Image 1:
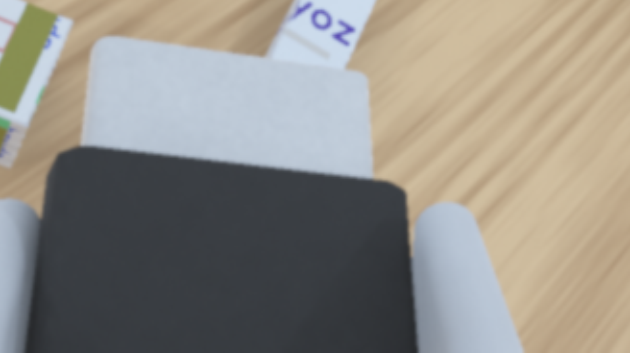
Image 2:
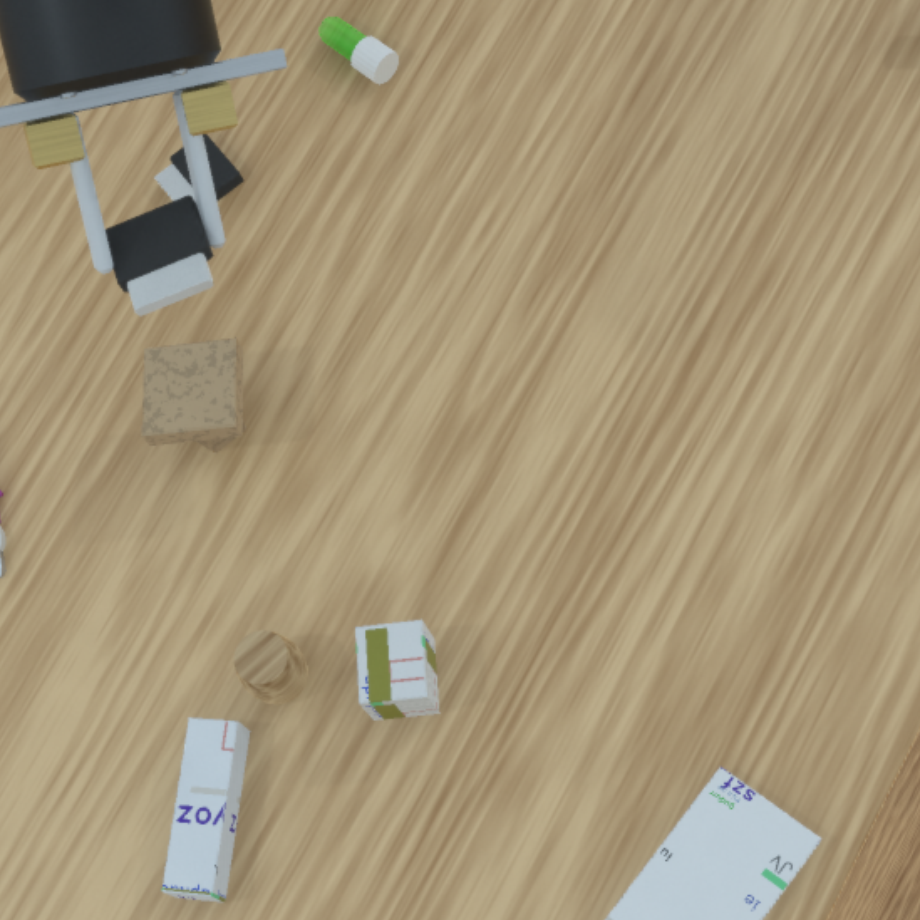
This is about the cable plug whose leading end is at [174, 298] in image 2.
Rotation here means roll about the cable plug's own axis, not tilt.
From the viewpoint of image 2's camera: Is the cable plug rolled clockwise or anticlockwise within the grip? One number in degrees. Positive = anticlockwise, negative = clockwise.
16
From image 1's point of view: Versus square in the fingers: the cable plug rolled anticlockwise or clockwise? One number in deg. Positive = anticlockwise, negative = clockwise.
-16
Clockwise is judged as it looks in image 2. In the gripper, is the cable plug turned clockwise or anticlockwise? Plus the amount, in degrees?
Anticlockwise, 16 degrees
